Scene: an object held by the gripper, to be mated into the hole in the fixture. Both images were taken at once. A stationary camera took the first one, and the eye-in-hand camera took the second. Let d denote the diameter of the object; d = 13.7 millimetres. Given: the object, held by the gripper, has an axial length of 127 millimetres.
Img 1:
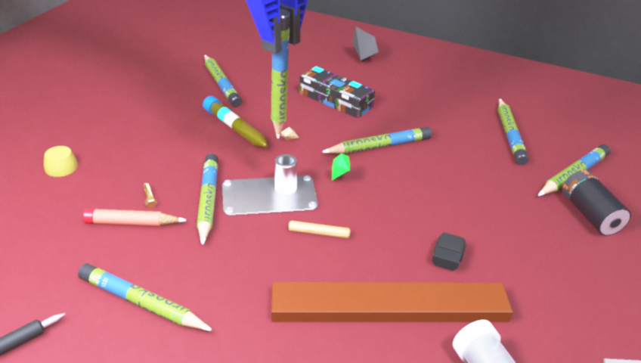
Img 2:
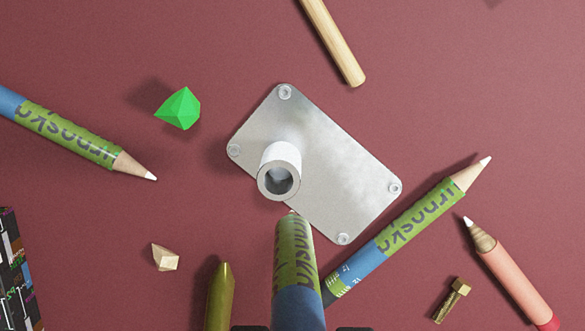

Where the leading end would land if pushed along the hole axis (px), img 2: [293, 188]
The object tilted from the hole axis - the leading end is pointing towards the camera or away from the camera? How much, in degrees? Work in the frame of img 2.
4° away
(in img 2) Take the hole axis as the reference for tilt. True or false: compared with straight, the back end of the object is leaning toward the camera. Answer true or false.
true
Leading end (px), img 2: [291, 211]
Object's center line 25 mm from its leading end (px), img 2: [293, 234]
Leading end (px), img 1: [278, 137]
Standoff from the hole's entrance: 27.9 mm
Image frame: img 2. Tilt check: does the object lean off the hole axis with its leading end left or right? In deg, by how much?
2° left
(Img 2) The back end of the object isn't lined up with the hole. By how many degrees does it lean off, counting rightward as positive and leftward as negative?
+2°
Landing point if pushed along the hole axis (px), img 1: [278, 162]
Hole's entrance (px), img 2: [278, 181]
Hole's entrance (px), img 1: [286, 160]
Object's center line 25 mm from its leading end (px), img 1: [278, 116]
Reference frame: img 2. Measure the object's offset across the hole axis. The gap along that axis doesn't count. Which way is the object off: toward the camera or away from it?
Away from the camera, 2.7 mm.
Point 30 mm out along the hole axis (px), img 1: [286, 134]
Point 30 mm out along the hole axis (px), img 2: [274, 205]
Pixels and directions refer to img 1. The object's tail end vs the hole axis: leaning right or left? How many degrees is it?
1° right
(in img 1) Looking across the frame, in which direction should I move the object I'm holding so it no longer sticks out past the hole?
To the right.
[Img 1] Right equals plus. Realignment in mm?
7.5 mm
